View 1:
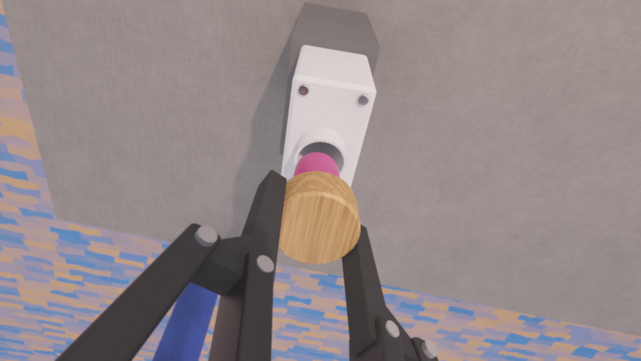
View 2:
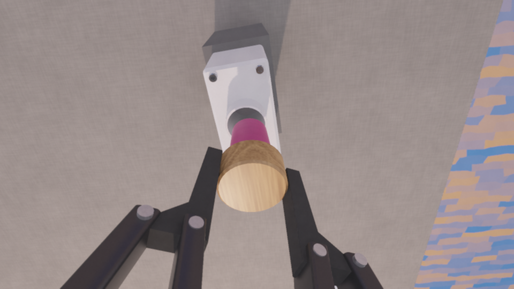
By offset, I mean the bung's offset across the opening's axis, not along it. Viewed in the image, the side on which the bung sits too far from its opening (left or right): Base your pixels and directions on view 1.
Left
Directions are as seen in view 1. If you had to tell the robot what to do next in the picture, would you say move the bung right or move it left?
I'd say move it right.
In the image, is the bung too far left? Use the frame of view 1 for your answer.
Yes
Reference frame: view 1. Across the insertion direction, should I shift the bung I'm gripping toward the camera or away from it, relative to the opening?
I should shift it away from the camera.
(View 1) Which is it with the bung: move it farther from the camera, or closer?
Move it farther from the camera, 1.0 mm.
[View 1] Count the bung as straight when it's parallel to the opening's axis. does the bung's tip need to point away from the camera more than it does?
no
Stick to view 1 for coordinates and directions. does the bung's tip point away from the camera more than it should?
yes
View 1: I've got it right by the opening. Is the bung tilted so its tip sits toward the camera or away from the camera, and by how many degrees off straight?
Tip away from the camera, 7°
